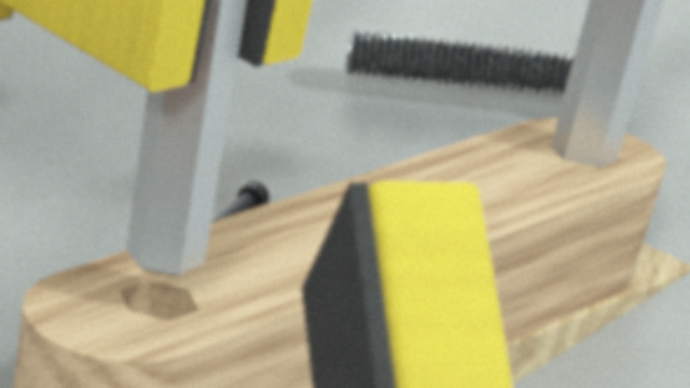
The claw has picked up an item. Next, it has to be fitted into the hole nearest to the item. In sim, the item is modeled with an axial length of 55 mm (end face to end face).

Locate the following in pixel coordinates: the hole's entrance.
(158, 300)

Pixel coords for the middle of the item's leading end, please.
(164, 260)

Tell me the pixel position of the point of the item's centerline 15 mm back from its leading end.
(181, 140)

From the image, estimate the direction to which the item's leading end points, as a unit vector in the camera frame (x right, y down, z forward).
[-0.05, 0.86, 0.51]

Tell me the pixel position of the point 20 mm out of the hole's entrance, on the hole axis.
(182, 143)

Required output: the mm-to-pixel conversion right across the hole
8.7

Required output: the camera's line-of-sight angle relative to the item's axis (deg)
63

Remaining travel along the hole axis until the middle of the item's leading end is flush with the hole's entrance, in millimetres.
5 mm

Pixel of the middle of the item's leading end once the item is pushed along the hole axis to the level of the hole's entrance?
(158, 300)

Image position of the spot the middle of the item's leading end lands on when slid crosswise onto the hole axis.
(165, 259)

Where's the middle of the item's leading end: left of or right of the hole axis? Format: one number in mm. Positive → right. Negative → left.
0

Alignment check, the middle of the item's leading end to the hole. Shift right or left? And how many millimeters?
0 mm

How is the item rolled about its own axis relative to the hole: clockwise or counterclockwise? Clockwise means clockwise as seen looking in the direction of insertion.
counterclockwise

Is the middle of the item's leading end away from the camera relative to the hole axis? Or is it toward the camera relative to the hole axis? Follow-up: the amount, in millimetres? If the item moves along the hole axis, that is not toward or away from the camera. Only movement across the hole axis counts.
0 mm
